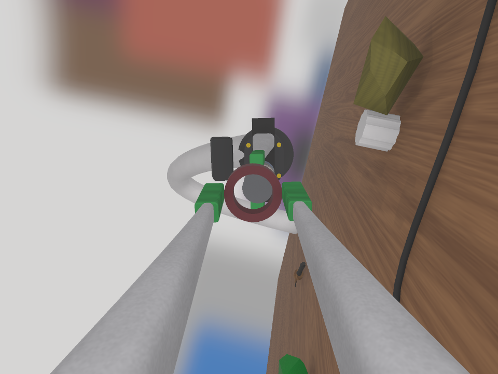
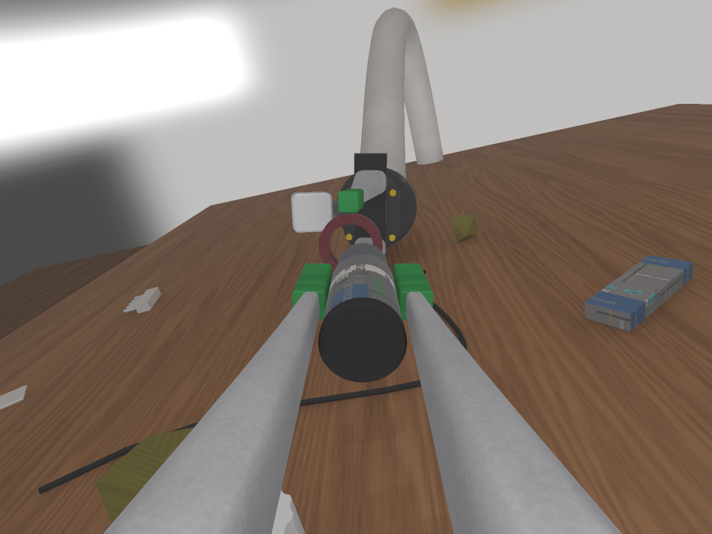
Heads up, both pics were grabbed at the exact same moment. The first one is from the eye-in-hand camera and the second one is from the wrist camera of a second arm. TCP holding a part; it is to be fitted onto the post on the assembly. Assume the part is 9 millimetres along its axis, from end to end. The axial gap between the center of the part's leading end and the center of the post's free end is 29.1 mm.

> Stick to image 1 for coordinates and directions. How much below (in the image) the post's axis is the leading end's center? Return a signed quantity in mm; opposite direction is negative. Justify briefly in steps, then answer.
Leading end at (253, 190), post at (257, 188)
Gap along the axis ≈ 29.1 mm
Pushed straight on, it lands at (256, 180)
Its miss has a component of 8.4 px toward the top of the picture
Scale that way ≈ 1.57 px/mm
Offset = 8.4 / 1.57 = 5.4 mm
Answer: -5.4
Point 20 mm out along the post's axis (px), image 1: (255, 196)
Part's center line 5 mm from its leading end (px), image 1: (253, 192)
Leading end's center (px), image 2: (350, 246)
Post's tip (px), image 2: (362, 267)
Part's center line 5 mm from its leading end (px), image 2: (350, 244)
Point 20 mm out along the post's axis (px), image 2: (362, 253)
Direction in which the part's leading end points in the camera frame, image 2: [0.00, 0.22, -0.98]
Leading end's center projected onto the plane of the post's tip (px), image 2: (348, 266)
